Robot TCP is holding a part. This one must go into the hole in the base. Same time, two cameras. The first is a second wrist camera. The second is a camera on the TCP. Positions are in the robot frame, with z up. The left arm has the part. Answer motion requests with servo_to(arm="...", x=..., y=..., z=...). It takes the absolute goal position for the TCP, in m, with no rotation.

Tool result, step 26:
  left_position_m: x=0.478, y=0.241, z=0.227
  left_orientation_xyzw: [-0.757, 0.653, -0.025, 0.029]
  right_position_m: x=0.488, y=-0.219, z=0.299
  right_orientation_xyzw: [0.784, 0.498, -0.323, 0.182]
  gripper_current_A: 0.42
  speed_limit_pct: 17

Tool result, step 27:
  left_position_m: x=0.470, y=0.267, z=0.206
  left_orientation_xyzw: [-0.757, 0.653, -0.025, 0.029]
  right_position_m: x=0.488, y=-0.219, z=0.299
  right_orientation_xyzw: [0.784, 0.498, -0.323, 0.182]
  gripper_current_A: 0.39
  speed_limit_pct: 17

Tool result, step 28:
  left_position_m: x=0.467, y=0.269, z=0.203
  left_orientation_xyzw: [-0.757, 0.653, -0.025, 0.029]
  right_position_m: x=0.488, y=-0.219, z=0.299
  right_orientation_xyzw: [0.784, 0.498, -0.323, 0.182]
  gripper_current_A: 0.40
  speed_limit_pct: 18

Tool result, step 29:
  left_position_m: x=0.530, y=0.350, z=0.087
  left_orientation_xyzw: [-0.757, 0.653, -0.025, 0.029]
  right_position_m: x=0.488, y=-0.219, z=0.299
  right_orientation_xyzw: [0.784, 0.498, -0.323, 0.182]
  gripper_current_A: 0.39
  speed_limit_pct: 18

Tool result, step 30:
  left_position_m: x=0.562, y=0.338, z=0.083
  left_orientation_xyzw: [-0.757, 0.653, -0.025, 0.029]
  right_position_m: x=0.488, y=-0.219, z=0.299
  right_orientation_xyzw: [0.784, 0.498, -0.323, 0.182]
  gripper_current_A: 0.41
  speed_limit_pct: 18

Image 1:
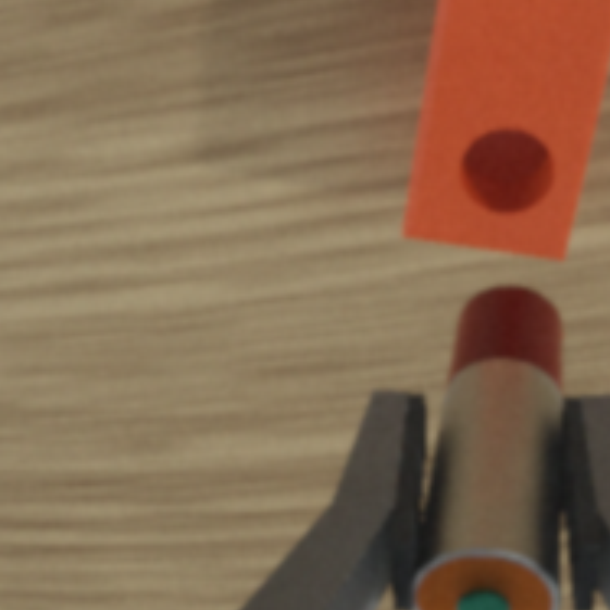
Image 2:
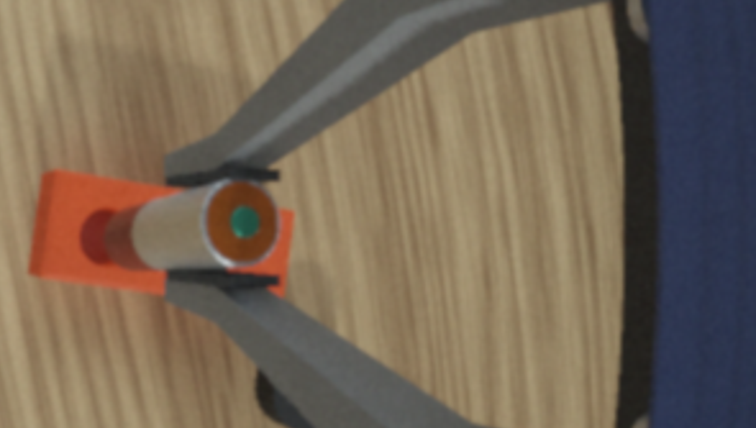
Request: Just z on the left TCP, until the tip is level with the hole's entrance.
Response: servo_to(arm="left", x=0.562, y=0.338, z=0.044)
